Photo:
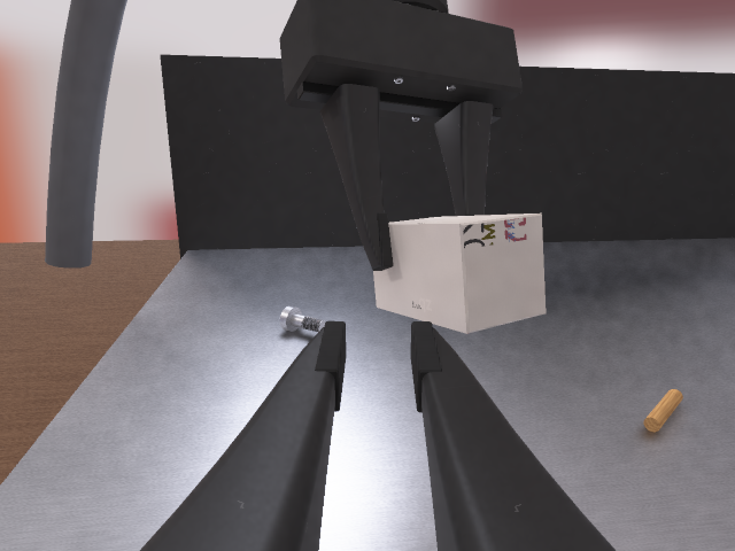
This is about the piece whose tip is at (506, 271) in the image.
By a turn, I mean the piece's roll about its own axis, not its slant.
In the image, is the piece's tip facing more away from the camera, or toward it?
toward

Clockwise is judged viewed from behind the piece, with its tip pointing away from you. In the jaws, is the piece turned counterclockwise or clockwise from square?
clockwise

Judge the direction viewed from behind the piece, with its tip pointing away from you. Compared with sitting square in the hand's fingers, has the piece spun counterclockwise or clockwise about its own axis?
clockwise

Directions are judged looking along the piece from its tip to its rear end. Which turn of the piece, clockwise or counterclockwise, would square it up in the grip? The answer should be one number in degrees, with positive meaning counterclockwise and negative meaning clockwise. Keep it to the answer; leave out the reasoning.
-6
